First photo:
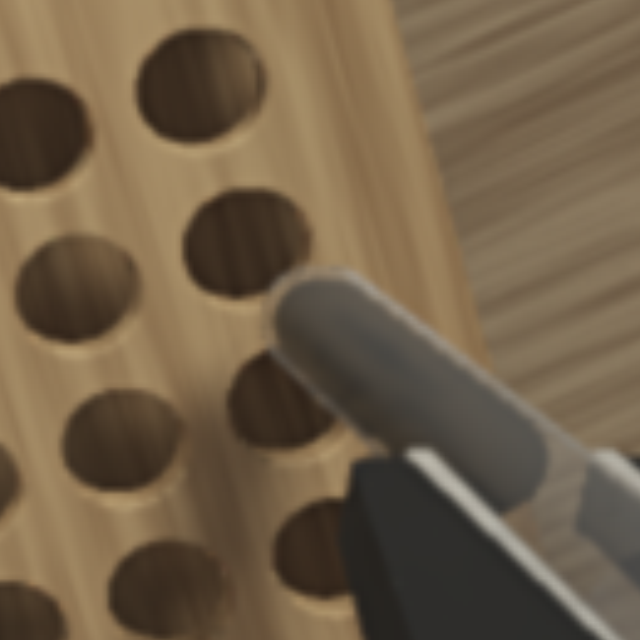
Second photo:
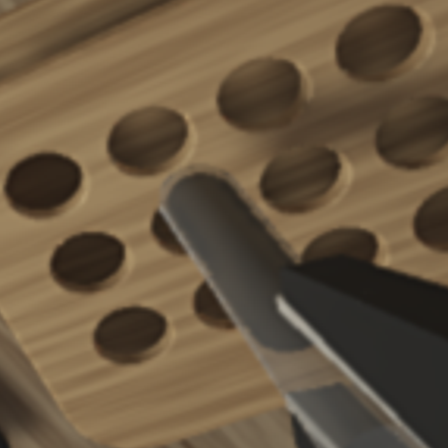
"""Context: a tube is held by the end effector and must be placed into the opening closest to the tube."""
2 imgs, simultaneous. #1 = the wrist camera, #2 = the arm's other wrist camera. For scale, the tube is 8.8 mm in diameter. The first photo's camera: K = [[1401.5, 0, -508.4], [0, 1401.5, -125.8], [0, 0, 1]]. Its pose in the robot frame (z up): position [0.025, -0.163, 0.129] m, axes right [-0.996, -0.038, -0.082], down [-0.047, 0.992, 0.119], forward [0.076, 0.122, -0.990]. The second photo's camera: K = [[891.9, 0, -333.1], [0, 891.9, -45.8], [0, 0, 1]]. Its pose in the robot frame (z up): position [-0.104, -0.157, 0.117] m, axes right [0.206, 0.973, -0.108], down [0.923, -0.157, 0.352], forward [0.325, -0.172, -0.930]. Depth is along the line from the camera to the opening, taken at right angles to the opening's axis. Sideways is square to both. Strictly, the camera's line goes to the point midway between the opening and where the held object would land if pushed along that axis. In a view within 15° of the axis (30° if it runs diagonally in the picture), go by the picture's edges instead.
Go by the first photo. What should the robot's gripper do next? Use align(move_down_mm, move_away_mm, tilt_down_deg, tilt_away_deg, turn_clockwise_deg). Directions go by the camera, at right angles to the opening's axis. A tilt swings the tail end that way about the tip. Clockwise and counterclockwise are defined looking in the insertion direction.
align(-0.5, -0.6, 0, 0, 0)
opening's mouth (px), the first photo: (247, 249)
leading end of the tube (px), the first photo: (314, 315)
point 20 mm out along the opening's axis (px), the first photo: (377, 359)
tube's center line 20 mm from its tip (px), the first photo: (476, 454)
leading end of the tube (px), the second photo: (195, 192)
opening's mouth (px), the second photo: (151, 142)
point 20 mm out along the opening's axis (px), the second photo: (224, 243)
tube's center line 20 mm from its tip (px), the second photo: (286, 316)
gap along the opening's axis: 11.2 mm
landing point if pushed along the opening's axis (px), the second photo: (157, 141)
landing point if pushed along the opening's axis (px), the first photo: (248, 257)
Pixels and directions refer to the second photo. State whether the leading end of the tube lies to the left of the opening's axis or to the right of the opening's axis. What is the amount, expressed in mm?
right, 0.7 mm
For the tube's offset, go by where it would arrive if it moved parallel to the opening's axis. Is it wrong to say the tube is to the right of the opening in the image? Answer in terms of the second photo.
No
